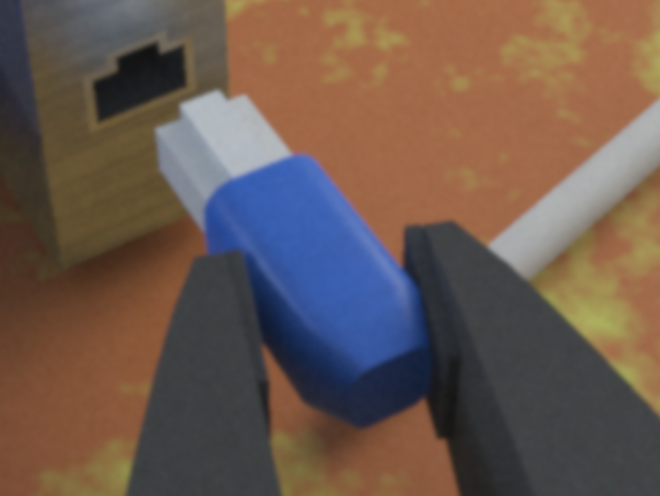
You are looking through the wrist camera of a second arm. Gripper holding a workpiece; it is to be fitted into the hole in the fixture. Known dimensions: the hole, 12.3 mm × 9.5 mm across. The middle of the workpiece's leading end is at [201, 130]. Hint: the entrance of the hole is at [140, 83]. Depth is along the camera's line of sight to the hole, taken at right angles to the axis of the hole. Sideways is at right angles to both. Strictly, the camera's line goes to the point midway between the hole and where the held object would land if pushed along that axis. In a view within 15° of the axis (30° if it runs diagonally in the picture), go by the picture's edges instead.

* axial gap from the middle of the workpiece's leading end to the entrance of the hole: 8.7 mm
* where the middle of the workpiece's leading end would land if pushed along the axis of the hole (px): [167, 86]
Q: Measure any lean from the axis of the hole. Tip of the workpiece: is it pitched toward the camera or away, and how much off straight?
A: Away, 4°
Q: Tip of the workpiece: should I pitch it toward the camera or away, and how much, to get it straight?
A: Toward, 4°
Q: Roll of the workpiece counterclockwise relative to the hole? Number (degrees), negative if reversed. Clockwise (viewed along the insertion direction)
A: 0
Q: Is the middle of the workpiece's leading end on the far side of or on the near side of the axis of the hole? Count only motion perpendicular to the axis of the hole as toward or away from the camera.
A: far side
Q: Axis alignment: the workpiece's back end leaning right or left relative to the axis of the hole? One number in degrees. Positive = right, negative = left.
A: -1
